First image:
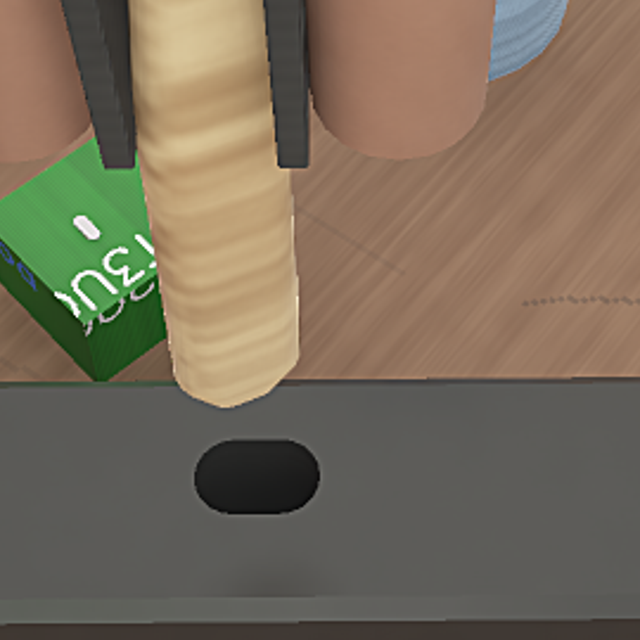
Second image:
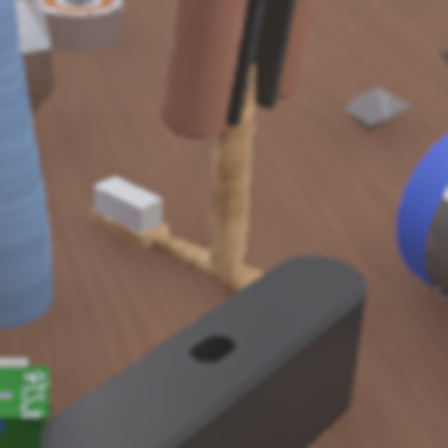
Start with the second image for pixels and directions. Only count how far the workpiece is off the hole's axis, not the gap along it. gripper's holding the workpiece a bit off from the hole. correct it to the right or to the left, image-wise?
to the left
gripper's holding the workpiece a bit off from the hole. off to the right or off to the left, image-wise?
to the right
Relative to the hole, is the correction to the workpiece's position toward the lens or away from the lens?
Away from the lens
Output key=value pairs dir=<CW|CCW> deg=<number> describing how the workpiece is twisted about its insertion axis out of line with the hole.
dir=CCW deg=23
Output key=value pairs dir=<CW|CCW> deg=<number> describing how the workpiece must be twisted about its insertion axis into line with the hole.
dir=CW deg=23
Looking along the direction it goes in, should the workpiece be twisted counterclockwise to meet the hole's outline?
No.
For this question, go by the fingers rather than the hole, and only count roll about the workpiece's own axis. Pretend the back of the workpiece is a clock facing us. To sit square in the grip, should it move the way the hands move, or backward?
It should move the way the hands move, 23°.
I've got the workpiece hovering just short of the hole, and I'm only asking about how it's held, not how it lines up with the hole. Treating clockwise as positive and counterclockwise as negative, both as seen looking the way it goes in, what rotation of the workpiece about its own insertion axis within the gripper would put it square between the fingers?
23°
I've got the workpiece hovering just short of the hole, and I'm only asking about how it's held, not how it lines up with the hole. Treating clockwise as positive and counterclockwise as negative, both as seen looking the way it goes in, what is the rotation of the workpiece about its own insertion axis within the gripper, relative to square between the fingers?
-23°
